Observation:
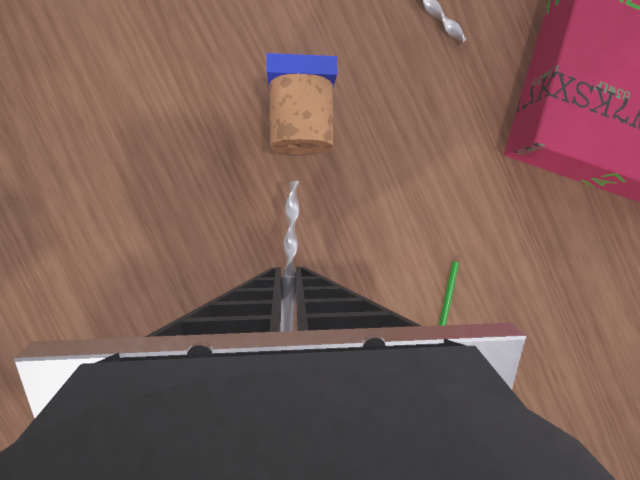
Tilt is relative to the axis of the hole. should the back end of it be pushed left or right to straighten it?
right
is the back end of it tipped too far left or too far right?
left
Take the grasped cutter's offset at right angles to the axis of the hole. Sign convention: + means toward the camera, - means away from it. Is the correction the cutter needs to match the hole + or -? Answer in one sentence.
The correction is -.
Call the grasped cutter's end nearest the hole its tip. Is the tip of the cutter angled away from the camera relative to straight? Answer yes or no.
yes
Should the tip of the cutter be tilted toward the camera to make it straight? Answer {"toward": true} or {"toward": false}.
{"toward": true}
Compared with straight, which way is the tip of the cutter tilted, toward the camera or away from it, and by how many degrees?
Away from the camera, 4°
